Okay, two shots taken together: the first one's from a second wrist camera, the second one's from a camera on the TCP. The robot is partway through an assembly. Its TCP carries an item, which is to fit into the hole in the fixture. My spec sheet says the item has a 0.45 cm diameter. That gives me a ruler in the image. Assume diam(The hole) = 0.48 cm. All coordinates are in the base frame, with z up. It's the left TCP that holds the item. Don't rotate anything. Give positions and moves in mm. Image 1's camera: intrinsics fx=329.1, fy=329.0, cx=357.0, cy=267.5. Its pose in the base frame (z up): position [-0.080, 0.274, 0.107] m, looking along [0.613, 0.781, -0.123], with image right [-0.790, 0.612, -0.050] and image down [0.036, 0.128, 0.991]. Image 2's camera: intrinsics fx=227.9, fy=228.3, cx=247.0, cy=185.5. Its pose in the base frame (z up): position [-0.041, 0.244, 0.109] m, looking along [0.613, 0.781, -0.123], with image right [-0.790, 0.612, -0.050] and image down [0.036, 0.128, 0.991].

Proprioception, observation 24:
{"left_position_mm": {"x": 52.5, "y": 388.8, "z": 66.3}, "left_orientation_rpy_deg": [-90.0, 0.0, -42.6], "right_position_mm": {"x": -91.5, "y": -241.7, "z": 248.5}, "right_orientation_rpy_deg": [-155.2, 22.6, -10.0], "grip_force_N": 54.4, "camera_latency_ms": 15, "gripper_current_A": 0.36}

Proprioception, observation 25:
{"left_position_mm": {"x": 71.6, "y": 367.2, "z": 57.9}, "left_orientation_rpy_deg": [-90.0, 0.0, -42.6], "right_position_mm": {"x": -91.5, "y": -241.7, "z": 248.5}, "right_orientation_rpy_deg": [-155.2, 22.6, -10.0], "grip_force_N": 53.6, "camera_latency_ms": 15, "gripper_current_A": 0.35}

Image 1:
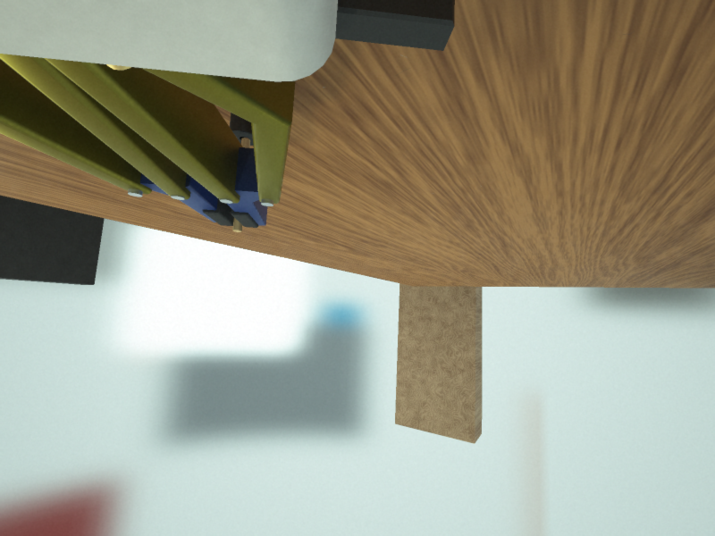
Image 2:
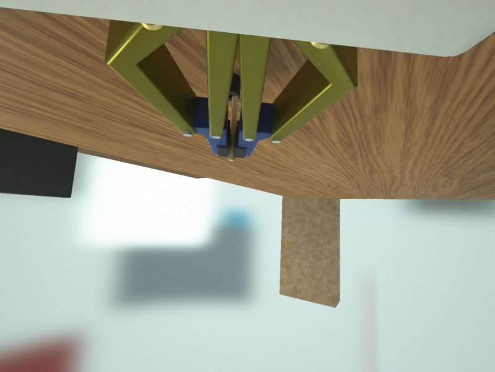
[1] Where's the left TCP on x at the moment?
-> 71.6 mm
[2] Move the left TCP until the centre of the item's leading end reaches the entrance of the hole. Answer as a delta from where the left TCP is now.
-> {"x": 10.0, "y": 4.6, "z": -5.5}
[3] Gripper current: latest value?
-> 0.35 A
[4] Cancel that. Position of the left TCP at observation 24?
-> {"x": 52.5, "y": 388.8, "z": 66.3}
